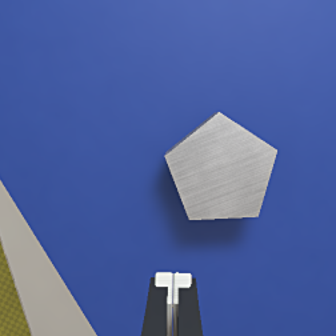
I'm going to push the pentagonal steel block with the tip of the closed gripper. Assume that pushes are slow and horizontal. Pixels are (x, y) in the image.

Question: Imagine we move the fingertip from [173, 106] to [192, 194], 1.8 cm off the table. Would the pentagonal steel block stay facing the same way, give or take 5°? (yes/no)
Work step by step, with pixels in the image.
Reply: In the image, it goes mostly down.
The center of mass is at [219, 168].
The push's line passes left of the center of mass.
Pushing down, left of the center of mass, turns it counterclockwise.
Answer: no
